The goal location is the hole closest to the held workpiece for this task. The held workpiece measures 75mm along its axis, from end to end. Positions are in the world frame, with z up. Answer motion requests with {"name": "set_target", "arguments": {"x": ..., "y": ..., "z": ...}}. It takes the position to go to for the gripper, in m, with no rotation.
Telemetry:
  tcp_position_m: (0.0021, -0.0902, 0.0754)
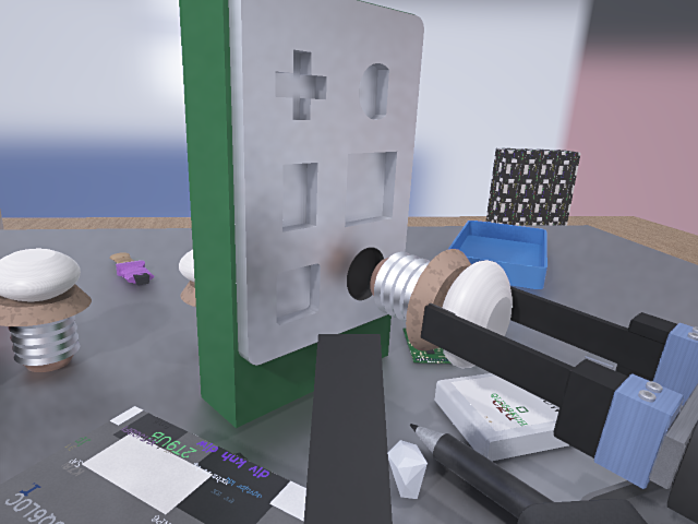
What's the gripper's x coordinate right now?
0.0021 m
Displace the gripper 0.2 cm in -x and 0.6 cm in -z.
{"name": "set_target", "arguments": {"x": 0.0001, "y": -0.0902, "z": 0.0694}}
